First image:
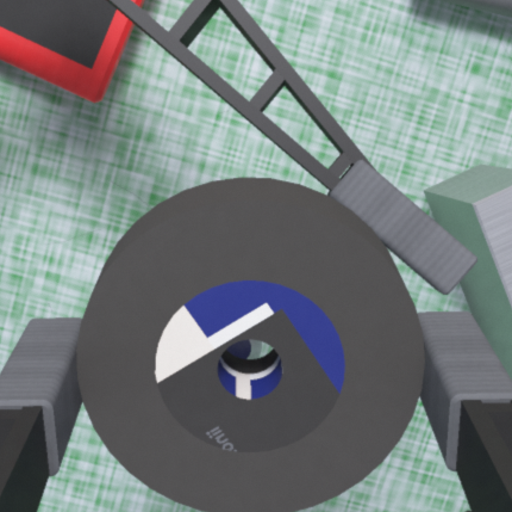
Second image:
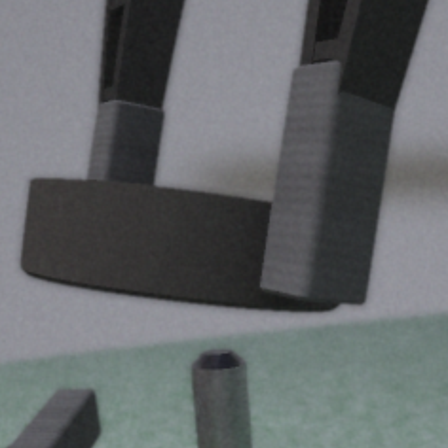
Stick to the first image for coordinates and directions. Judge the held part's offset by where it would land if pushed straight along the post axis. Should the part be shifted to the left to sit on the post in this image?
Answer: Yes
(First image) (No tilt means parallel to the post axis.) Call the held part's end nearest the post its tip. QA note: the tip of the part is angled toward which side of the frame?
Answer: Right
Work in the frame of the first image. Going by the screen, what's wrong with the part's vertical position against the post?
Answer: It's high
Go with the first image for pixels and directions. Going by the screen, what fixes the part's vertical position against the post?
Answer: Bring it lower
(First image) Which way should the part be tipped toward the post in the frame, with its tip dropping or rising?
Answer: dropping
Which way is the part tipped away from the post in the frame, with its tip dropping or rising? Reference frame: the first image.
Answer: rising
